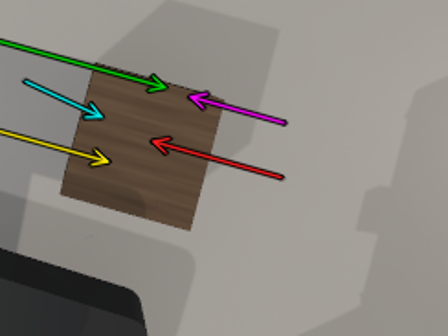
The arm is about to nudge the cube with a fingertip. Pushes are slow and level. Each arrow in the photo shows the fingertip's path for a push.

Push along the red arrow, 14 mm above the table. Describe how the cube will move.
It slides along with almost no turn.

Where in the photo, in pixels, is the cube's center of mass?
[138, 138]

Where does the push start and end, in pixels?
From [281, 177] to [153, 141]
